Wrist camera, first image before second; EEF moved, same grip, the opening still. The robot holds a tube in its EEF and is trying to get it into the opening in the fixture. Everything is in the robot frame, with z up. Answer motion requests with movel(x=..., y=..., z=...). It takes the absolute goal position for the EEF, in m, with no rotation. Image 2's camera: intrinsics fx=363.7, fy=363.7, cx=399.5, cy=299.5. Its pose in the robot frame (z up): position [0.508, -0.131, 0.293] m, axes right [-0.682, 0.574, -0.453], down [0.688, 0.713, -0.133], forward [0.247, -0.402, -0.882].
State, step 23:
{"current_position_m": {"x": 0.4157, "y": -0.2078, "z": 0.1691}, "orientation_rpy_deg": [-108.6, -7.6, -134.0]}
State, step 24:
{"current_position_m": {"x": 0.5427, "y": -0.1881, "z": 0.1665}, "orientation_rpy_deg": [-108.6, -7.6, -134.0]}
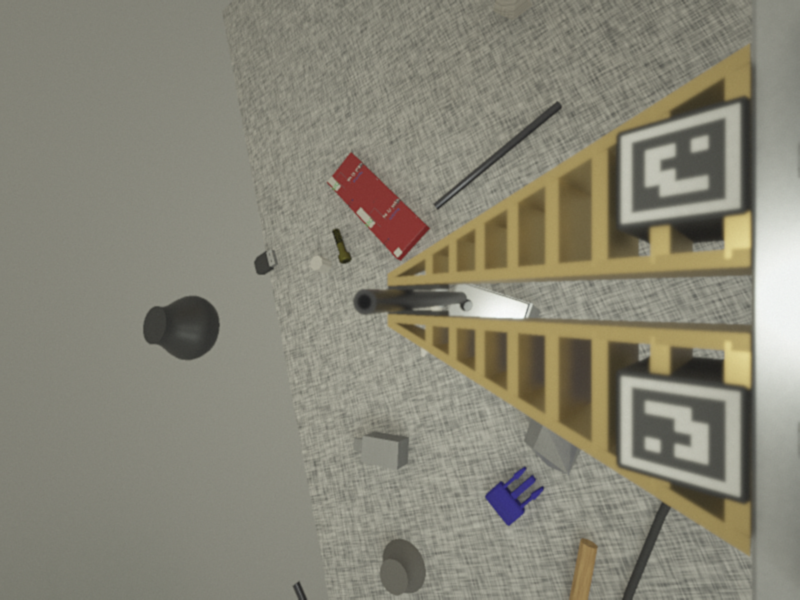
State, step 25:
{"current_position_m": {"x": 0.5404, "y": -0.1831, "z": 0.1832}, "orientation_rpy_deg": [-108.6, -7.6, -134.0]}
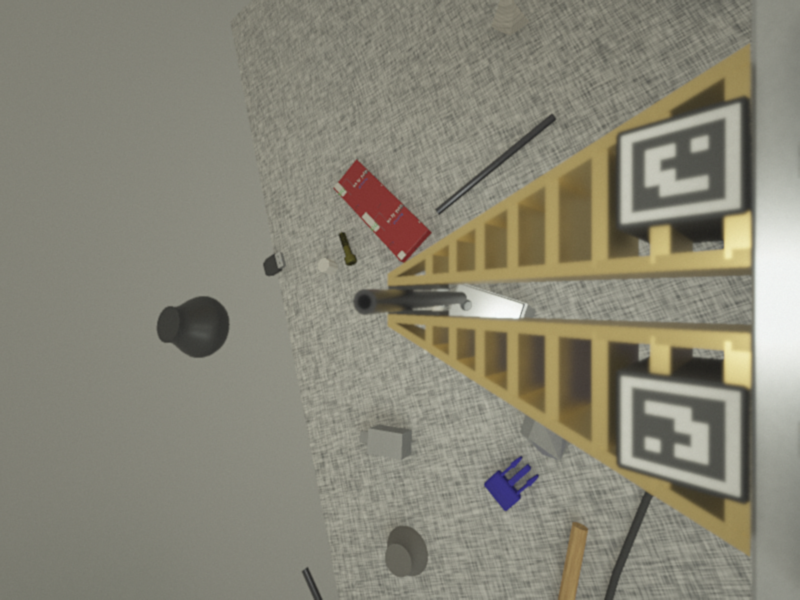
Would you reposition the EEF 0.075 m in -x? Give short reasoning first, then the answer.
Now at {"x": 0.5404, "y": -0.1831, "z": 0.1832}
Move by {"x": -0.0750, "y": 0.0000, "z": 0.0000}
x: 0.5404 - 0.0750 = 0.4654
y: -0.1831 + 0.0000 = -0.1831
z: 0.1832 + 0.0000 = 0.1832
=> movel(x=0.4654, y=-0.1831, z=0.1832)
